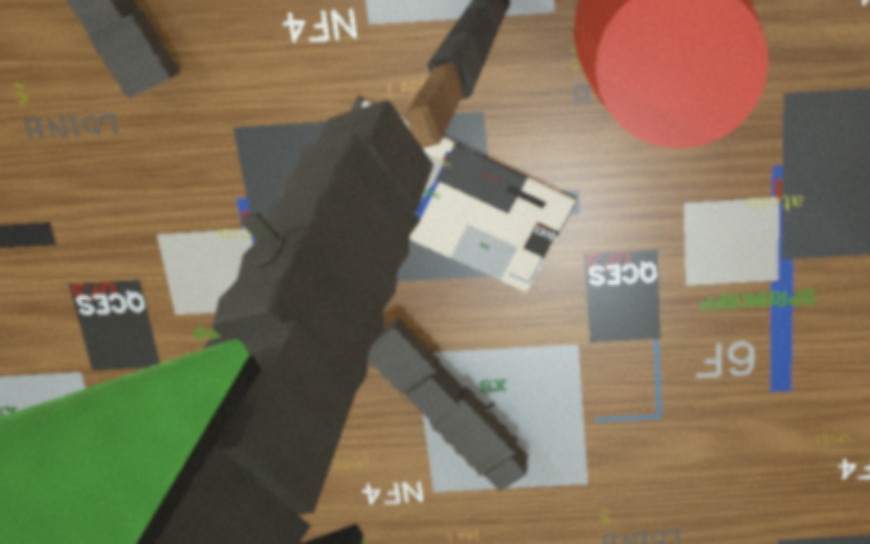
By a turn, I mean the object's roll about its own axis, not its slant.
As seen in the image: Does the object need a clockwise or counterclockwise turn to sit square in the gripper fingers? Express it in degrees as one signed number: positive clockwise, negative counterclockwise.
-2.1
